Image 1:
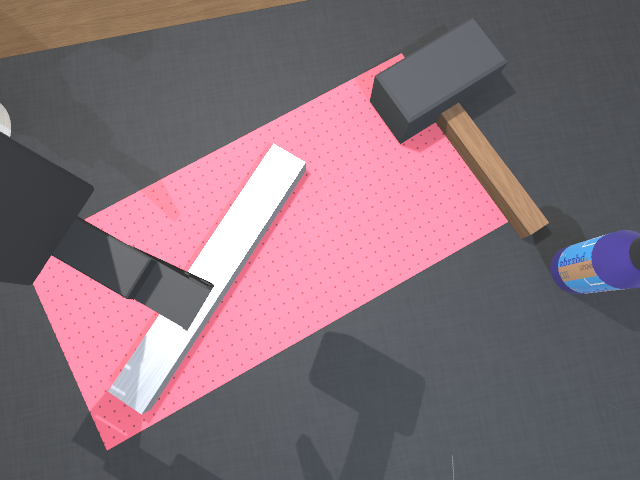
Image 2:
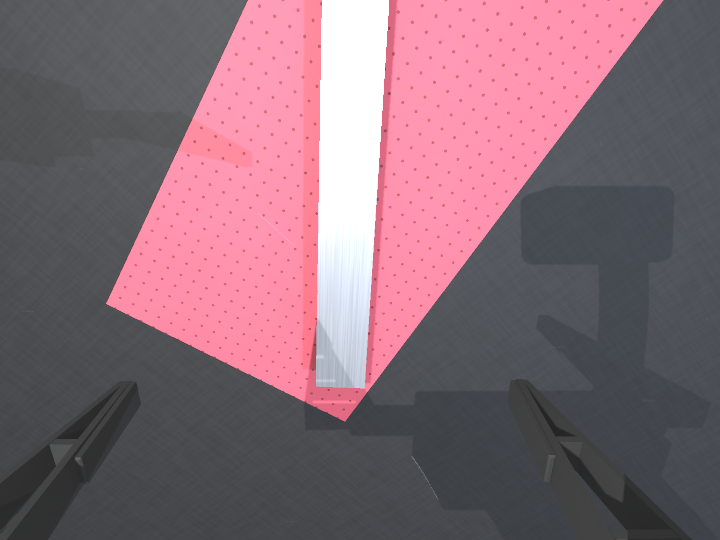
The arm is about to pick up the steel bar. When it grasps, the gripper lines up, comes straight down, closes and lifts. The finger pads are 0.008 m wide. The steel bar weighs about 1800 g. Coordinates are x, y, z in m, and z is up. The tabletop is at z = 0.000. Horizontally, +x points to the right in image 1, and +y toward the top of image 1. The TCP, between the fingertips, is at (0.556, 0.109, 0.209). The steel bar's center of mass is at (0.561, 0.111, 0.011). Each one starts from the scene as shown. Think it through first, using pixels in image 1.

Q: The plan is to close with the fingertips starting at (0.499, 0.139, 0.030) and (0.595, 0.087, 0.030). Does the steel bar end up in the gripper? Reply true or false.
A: Open fingertips: (145, 241) and (245, 297)
Their height above the table: 0.030 m
Way in: clear.
Between the pads: nothing. They close 0.008 m short of it.
Answer: false

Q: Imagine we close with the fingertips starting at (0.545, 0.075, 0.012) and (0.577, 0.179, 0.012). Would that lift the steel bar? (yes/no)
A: Open fingertips: (196, 311) and (232, 205)
Their height above the table: 0.012 m
Way in: a finger hits the steel bar at (196, 314).
Answer: no
